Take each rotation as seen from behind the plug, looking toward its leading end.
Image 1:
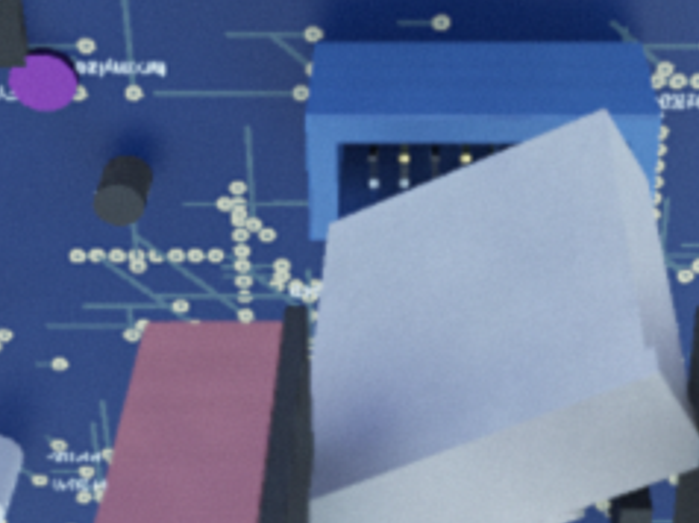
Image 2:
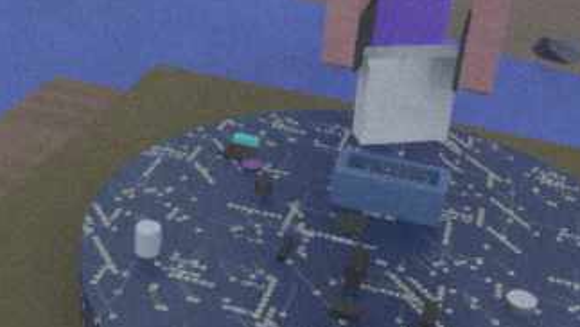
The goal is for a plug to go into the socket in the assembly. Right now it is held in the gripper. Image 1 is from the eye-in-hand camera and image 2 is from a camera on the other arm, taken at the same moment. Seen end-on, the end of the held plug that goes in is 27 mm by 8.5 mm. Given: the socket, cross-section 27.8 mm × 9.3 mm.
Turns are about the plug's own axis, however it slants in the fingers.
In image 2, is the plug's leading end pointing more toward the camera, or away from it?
away
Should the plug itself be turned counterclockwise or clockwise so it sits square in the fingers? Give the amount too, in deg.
clockwise, 29 deg
